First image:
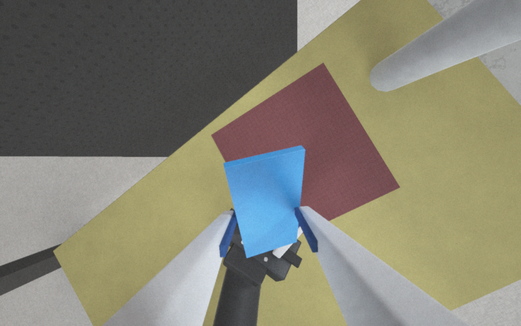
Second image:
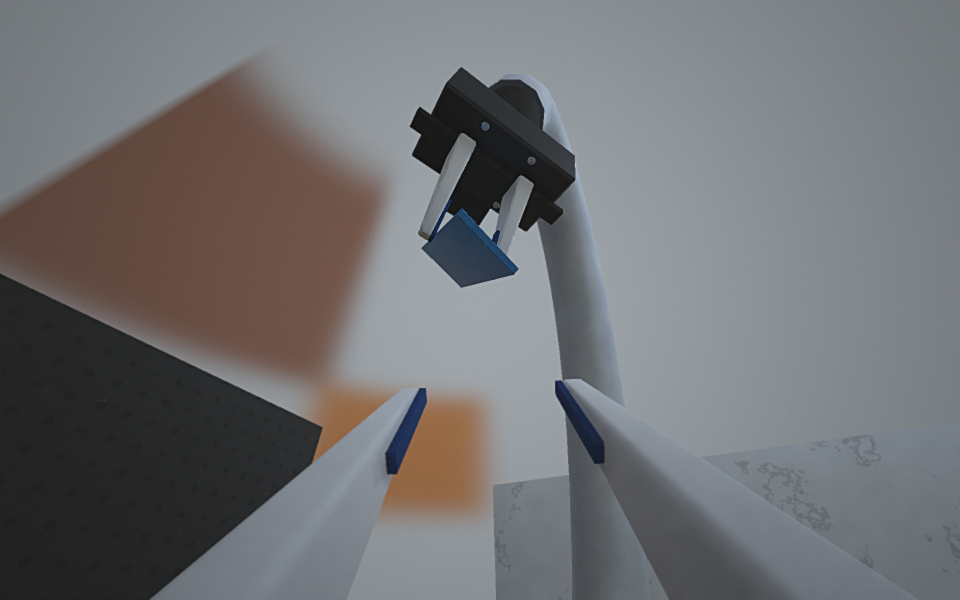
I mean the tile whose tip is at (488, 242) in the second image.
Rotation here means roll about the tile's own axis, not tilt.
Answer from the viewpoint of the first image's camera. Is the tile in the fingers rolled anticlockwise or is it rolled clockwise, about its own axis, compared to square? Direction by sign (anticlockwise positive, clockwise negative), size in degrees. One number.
15

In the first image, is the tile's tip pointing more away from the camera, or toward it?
away

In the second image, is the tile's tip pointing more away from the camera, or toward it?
toward
